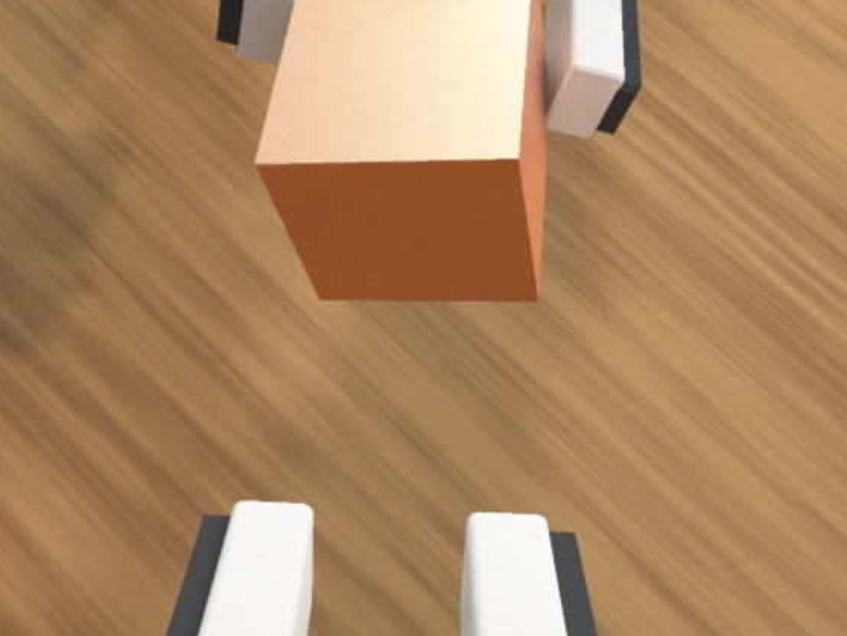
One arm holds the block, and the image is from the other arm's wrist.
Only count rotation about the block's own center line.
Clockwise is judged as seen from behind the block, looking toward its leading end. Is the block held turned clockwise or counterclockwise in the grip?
Clockwise
